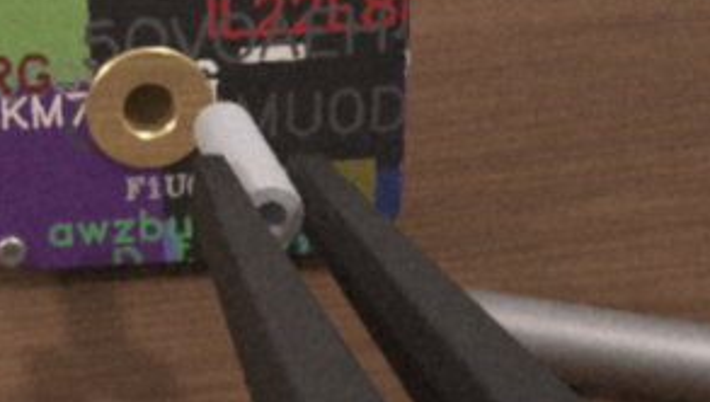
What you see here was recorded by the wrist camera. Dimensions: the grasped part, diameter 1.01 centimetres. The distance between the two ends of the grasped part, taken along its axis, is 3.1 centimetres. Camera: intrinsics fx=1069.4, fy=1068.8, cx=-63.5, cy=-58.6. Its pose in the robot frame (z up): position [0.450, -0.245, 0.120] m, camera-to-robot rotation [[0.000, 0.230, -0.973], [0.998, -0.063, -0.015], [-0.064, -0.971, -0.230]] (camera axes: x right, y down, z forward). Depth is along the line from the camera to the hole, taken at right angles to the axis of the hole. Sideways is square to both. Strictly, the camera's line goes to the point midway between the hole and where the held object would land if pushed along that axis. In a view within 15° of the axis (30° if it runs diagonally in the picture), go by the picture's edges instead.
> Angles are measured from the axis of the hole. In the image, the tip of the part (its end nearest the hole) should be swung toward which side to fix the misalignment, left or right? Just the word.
left
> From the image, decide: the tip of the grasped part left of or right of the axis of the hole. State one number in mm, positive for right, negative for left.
9.6
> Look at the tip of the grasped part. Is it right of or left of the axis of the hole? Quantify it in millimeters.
9.6 mm right
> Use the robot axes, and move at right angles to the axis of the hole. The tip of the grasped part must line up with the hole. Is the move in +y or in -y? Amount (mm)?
9.0 mm -y
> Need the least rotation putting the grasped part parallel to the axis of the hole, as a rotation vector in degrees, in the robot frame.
[0, 0, 2]
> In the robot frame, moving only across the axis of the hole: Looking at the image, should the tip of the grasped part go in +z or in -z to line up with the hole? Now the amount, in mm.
3.6 mm -z
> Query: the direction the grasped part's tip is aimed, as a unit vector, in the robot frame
[-1.00, 0.04, 0.00]
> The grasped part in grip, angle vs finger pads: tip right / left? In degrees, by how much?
2.2° right
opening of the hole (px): [150, 109]
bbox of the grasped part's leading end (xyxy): [193, 102, 252, 156]
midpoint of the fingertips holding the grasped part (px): [253, 178]
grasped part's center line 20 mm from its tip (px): [251, 181]
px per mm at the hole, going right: 5.2
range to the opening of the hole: 21.1 cm
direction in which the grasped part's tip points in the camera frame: [0.04, -0.23, 0.97]
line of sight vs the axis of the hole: 24.7°
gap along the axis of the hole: 19.1 mm
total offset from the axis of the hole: 9.7 mm
